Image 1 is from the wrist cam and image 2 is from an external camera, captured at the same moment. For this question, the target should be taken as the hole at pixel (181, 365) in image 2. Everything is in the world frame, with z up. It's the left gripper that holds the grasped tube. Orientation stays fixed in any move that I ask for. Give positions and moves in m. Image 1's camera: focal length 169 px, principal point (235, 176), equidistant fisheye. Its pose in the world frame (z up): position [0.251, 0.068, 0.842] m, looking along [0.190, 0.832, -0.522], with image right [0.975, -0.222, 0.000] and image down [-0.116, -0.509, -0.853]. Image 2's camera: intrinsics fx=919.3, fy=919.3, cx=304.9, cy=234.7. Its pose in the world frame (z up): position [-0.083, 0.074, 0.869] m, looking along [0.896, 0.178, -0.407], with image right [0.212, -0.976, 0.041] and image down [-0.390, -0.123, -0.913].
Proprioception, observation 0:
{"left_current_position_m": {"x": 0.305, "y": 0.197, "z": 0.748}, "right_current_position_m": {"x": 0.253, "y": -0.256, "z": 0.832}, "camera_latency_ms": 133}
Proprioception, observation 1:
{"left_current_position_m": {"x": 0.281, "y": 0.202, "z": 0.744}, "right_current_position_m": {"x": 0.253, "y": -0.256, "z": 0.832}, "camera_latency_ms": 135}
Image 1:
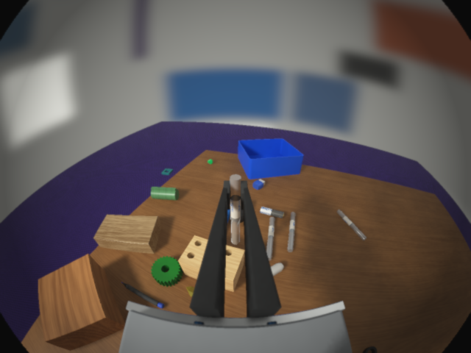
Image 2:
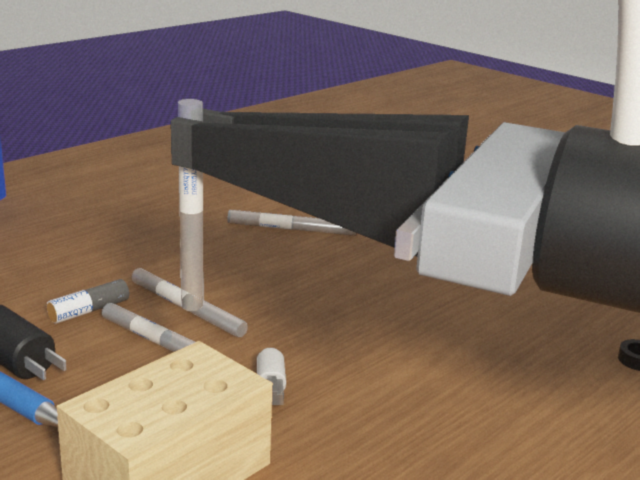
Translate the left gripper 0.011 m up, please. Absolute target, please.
{"x": 0.281, "y": 0.202, "z": 0.755}
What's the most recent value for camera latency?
135 ms
